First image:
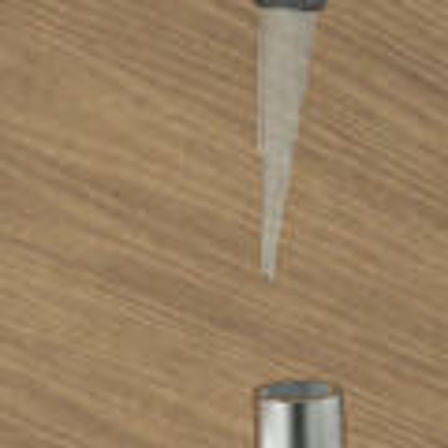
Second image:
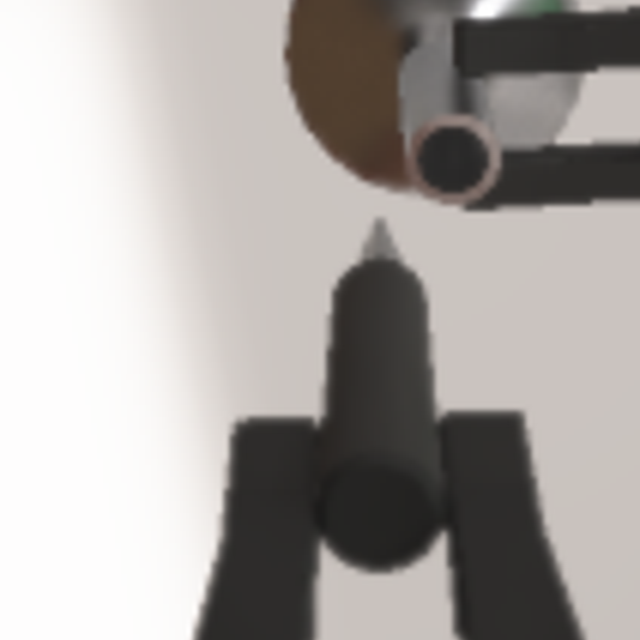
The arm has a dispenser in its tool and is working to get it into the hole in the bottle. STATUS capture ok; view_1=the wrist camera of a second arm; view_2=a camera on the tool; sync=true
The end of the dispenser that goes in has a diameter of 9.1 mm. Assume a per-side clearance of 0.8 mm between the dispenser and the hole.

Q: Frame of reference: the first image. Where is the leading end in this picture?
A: (267, 276)
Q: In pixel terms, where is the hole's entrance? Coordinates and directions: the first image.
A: (297, 390)
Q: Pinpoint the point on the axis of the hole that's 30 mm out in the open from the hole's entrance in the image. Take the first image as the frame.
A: (289, 192)
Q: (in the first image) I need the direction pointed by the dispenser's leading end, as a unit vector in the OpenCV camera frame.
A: [-0.08, 0.97, 0.23]
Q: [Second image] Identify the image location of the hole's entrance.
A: (453, 159)
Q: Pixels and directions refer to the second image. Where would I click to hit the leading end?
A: (379, 224)
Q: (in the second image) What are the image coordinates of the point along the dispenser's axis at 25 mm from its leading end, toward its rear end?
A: (379, 268)
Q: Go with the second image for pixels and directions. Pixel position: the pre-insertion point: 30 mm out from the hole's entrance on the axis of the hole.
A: (464, 229)
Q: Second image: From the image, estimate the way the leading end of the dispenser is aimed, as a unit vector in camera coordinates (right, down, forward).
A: [-0.01, -0.19, 0.98]
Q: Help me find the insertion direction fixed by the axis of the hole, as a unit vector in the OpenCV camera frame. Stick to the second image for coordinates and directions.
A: [-0.03, -0.30, 0.95]
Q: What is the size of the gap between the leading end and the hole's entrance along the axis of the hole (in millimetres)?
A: 15.8 mm
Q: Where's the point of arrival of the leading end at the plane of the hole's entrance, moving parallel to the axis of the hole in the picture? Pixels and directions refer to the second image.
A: (378, 188)
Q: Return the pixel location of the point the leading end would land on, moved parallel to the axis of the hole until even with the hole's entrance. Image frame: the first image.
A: (271, 373)
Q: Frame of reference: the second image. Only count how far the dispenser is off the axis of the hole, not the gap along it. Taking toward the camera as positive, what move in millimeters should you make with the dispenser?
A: 3.3 mm
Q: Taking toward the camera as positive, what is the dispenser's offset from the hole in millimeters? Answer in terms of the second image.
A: -3.3 mm
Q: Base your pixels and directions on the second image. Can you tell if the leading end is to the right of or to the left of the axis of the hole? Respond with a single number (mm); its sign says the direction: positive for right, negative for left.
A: -11.4
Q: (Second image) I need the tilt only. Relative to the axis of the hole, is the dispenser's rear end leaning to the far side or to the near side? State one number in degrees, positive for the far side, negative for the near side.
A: -7
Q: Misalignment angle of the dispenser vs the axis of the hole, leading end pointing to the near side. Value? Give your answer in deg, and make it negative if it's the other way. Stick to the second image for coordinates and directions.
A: -7
